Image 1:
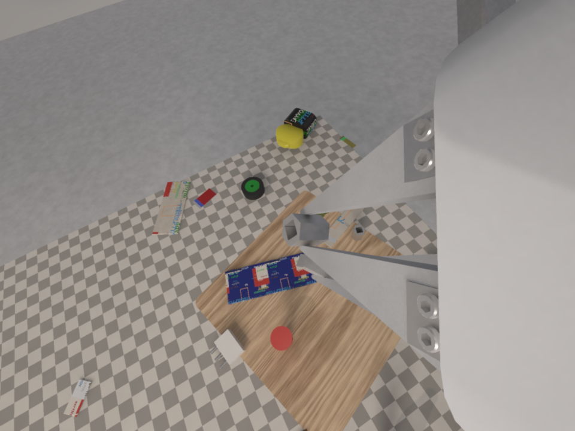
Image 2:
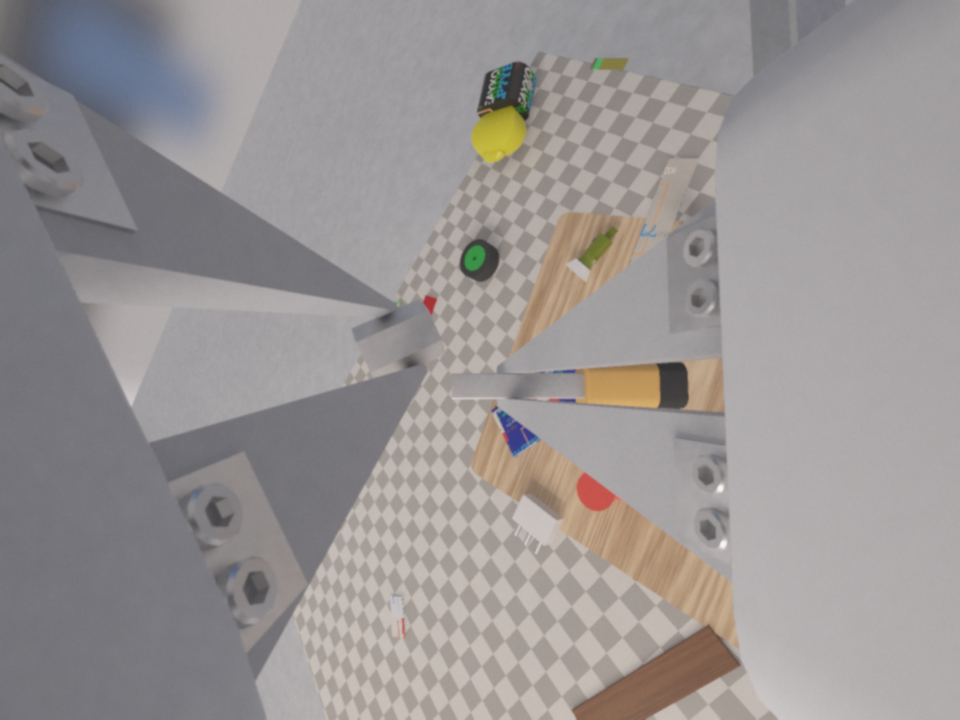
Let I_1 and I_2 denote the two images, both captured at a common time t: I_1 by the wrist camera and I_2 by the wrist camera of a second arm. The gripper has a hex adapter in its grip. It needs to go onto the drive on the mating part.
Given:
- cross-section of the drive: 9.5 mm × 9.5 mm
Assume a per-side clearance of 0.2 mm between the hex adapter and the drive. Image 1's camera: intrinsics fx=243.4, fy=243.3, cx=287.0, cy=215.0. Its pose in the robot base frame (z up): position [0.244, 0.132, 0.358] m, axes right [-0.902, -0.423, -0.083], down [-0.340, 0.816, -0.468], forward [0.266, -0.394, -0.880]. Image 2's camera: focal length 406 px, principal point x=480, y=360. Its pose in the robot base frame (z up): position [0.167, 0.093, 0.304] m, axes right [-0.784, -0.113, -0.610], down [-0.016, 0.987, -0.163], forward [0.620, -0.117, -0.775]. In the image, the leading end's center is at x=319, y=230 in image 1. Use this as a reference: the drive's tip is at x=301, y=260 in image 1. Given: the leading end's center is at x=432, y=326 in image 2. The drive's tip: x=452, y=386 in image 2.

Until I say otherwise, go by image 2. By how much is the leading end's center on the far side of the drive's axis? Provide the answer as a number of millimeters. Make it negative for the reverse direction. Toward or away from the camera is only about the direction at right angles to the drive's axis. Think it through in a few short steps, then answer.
Image 2: leading end at x=432, y=326, drive at x=452, y=386
Image 1: leading end at x=319, y=230, drive at x=301, y=260
Let g be the gap along the axis, d the offset away from image 2's camera, and s the offset downward in image 2
s ≈ -21.2 mm
In image 2 it looks 6.5 mm out along the axis: 1.0 g - 0.03 d = 6.5
In image 1 it looks -2.1 mm out along the axis: 0.85 g + 0.53 d - 0.06 s = -2.1
Solving: g = 6.0 mm, d = -16.0 mm
Final answer: -16.0
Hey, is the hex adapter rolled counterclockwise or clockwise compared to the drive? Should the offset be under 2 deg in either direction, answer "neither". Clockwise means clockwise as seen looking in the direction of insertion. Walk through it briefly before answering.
Across its leading end, its midline runs from x=422, y=307 to x=444, y=347
Matched to the drive, that would run from x=421, y=303 to x=444, y=350
So it's rolled about 23° counterclockwise
Final answer: counterclockwise
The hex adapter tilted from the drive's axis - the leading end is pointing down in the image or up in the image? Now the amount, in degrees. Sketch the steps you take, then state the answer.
Leading end at x=432, y=326
20 mm back along its center line: x=377, y=351
If it were straight, that would be at x=372, y=326
The difference has a component of 25.4 px down in the image
At about 3.02 px/mm, that's 25.4 / 3.02 = 8.4 mm
Its rear end leans asin(8.4 / 20) = 25° that way, so its leading end points up in the image
Final answer: 25 deg up
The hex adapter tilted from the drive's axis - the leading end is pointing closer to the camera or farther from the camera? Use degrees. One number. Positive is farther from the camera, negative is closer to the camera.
9
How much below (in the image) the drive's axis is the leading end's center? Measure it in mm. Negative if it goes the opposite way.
-21.2
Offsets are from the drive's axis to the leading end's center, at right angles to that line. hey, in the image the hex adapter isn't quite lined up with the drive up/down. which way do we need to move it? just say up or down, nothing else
down
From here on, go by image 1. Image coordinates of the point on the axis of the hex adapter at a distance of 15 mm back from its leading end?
x=302, y=230
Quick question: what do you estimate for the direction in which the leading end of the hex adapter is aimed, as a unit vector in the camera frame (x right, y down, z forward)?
[0.80, 0.04, 0.59]
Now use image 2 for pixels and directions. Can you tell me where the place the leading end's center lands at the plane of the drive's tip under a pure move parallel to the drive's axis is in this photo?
x=450, y=326
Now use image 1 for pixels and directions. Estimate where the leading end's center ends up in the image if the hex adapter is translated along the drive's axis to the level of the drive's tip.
x=326, y=234
